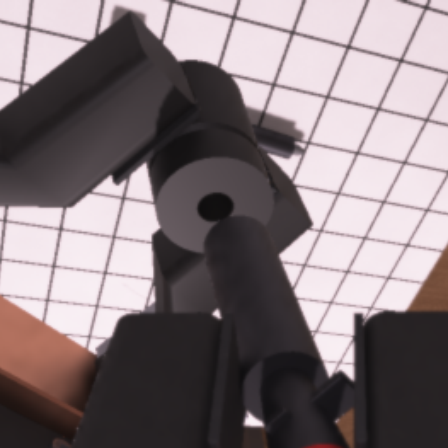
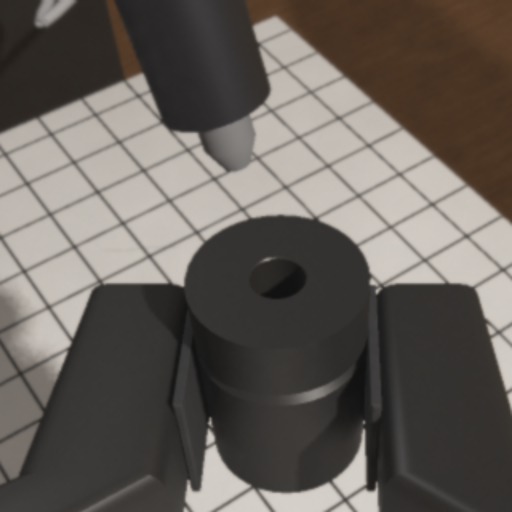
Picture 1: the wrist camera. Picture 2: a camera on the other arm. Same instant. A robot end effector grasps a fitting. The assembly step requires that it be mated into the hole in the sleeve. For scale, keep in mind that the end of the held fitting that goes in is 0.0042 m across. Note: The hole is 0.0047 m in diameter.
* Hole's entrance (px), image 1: [215, 207]
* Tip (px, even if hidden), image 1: [232, 230]
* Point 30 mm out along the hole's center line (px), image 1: [259, 376]
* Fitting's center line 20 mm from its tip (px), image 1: [259, 309]
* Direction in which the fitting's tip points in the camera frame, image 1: [-0.24, -0.59, 0.77]
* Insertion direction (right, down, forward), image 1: [-0.25, -0.78, 0.58]
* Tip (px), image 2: [237, 164]
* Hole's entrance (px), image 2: [277, 277]
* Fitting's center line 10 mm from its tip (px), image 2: [193, 37]
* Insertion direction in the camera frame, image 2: [0.00, 0.59, 0.81]
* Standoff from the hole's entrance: 9.4 mm
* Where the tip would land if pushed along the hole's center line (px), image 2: [247, 253]
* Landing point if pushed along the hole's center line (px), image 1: [219, 182]
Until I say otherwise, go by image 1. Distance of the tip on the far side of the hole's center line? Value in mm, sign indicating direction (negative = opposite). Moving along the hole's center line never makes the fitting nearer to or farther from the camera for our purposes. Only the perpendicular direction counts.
-3.7
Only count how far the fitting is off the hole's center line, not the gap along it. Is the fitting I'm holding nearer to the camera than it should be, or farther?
It's nearer than it should be.
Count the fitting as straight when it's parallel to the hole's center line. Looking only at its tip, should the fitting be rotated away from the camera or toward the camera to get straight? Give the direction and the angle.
Toward the camera, 16°
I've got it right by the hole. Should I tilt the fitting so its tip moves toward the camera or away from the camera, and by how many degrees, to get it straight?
Tip toward the camera, 16°
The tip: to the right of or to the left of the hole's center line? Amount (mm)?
1.3 mm right
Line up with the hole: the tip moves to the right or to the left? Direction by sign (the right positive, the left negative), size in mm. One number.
-1.3
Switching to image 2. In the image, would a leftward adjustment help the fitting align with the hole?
No
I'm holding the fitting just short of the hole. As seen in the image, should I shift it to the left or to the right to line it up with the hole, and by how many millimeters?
To the right, 2.4 mm
